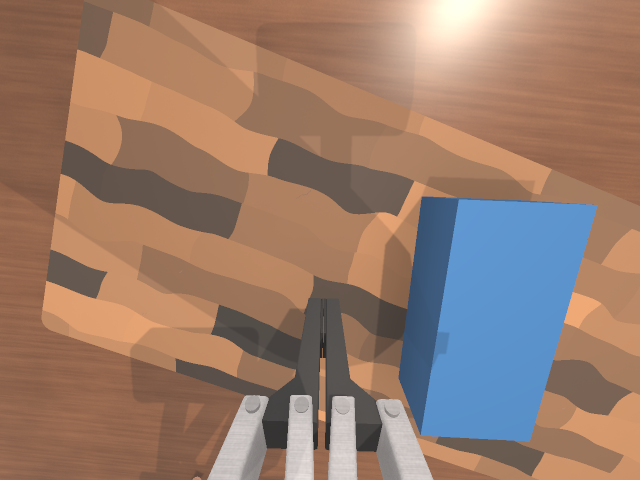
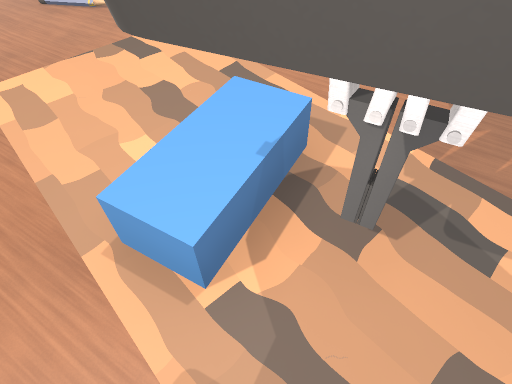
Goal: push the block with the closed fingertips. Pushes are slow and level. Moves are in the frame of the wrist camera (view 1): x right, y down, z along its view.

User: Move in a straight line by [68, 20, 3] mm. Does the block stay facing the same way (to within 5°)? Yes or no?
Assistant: No

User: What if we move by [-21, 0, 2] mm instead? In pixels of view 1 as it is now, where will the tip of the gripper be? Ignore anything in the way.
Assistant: [284, 309]
